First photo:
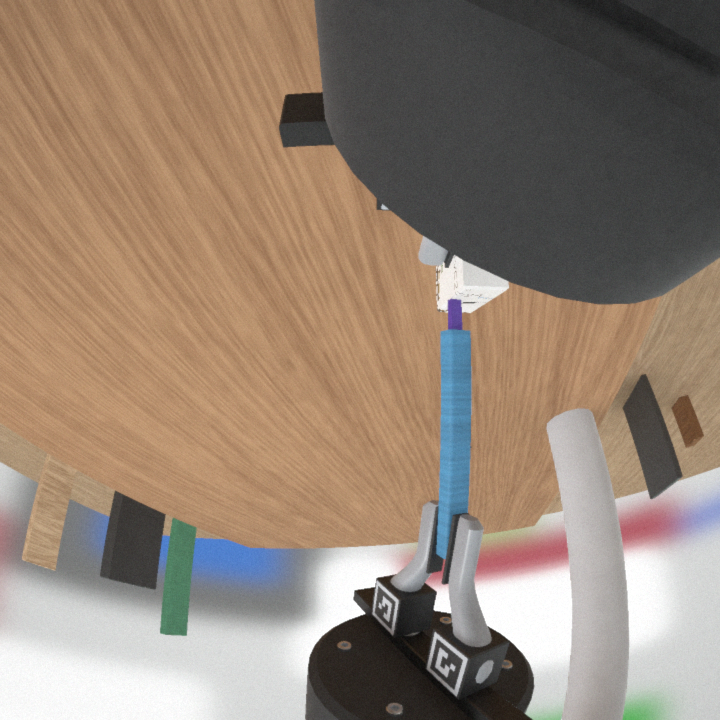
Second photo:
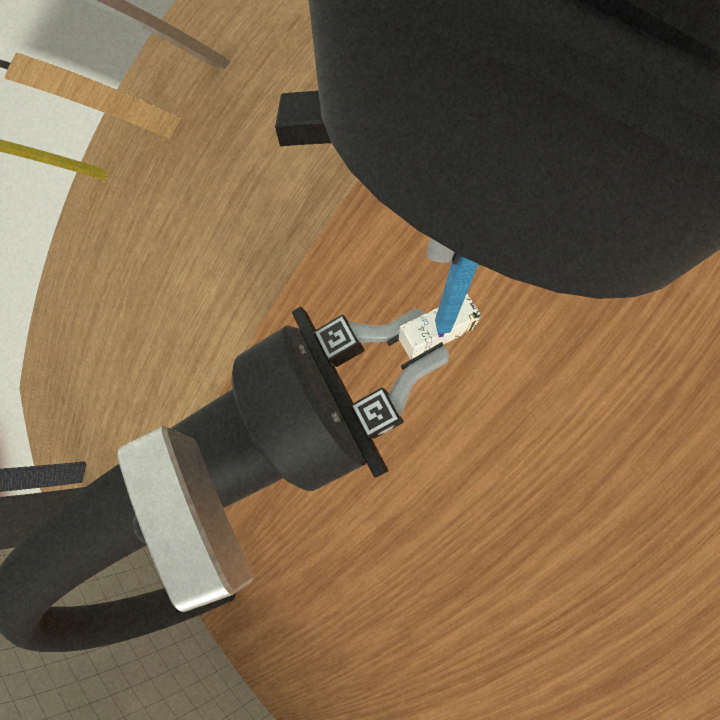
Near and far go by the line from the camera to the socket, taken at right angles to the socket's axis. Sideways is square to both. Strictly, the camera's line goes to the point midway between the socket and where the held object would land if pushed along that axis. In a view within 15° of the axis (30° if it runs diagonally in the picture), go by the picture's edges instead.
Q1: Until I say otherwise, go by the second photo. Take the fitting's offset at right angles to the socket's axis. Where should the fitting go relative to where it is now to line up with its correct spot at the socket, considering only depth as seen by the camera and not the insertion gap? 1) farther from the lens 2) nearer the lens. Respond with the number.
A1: 1
